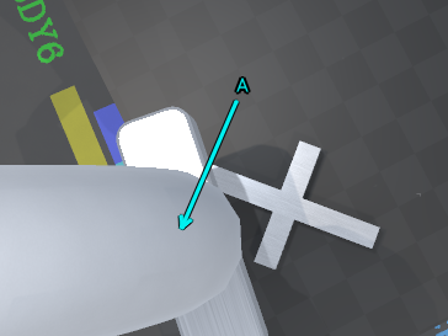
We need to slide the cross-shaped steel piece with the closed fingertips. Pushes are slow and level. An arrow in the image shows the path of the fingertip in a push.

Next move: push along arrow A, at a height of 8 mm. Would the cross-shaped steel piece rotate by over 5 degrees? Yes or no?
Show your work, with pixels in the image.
The push goes from [236, 101] to [181, 227].
In the image, it goes mostly down.
The center of mass is at [287, 205].
The push's line passes left of the center of mass.
Pushing down, left of the center of mass, turns it counterclockwise.
Answer: Yes
